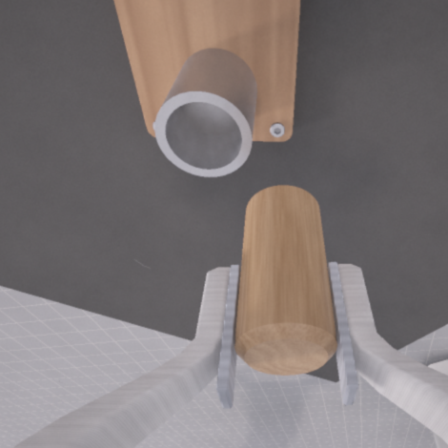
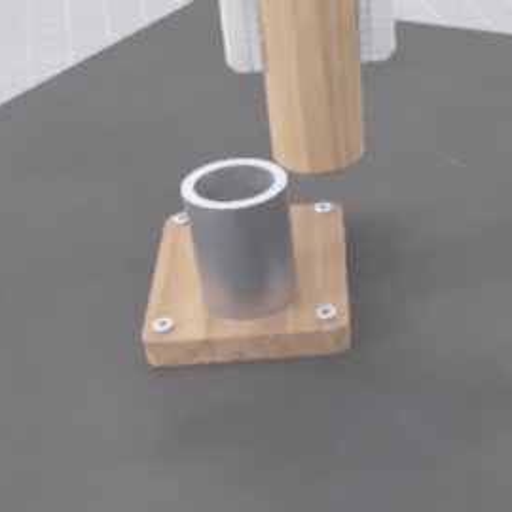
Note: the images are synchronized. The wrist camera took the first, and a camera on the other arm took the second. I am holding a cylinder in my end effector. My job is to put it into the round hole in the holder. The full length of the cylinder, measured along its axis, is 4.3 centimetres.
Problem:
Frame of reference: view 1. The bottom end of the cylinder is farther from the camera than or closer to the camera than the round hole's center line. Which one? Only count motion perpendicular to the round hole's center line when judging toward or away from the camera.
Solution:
farther
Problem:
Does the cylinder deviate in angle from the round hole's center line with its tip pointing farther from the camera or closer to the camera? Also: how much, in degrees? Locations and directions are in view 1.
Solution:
closer, 0.8 degrees
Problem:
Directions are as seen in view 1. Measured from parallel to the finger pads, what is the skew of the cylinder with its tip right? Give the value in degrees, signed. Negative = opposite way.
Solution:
0.2
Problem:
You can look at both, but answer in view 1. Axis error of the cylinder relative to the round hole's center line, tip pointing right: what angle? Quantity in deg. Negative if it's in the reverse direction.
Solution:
-0.7
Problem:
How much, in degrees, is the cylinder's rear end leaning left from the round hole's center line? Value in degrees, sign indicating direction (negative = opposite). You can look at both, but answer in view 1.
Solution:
-0.7
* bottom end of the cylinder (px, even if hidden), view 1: (282, 209)
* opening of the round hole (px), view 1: (204, 138)
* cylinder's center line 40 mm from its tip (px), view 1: (286, 346)
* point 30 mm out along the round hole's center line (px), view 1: (181, 213)
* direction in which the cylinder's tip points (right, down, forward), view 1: [-0.01, -0.71, 0.70]
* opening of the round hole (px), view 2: (234, 182)
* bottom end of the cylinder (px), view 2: (319, 160)
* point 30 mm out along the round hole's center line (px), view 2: (214, 56)
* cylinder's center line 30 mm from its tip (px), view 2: (308, 20)
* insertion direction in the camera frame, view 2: [0.07, 0.73, 0.68]
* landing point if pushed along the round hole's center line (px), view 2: (323, 205)
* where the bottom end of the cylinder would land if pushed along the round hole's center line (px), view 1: (282, 184)
